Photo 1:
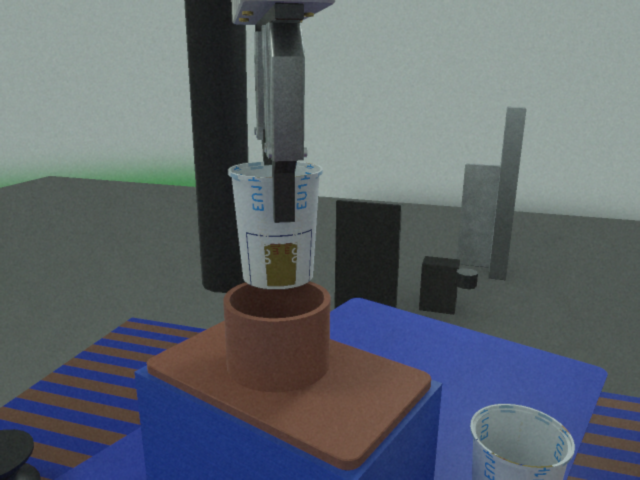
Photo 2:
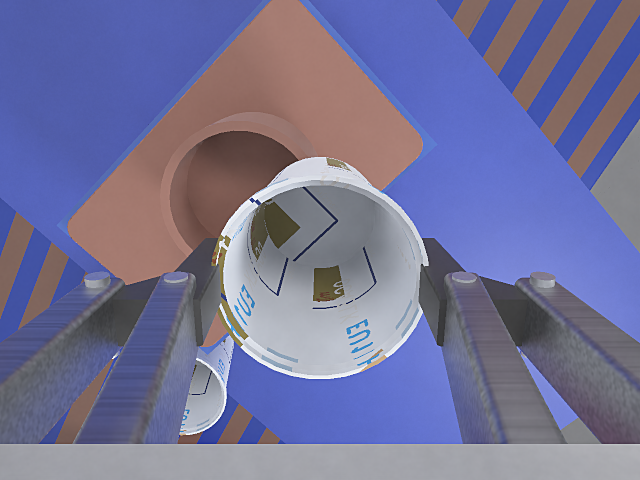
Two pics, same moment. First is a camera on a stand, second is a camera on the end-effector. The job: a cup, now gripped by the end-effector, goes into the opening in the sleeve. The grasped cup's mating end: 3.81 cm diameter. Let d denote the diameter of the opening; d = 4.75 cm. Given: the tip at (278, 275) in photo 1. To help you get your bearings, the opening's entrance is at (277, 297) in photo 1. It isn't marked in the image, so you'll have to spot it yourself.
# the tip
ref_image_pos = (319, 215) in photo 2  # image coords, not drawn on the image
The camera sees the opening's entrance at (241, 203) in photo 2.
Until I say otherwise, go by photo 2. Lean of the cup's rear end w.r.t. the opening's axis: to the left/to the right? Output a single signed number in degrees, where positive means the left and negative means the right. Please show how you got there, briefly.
Tip at (319, 215)
50 mm back along its center line: (319, 269)
If it were straight, that would be at (319, 269)
The difference has a component of 0.0 px to the left
At about 4.19 px/mm, that's 0.0 / 4.19 = 0.0 mm
Its rear end leans asin(0.0 / 50) = 0° that way
Answer: 0
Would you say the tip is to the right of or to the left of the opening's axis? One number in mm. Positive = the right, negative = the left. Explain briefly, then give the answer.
Tip at (319, 215), opening at (241, 203)
Gap along the axis ≈ 1.6 mm
Pushed straight in, it lands at (319, 213)
Its miss has a component of 77.6 px to the right
Scale that way ≈ 3.04 px/mm
Offset = 77.6 / 3.04 = 25.5 mm
Answer: 25.5
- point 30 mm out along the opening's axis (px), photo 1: (276, 240)
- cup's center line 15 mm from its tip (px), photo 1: (277, 249)
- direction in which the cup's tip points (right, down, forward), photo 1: [0.00, 0.95, 0.31]
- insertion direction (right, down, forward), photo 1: [-0.01, 0.95, 0.31]
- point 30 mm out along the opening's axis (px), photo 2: (226, 230)
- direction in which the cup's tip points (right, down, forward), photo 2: [0.00, -0.30, 0.95]
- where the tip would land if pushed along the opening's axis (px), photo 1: (278, 278)
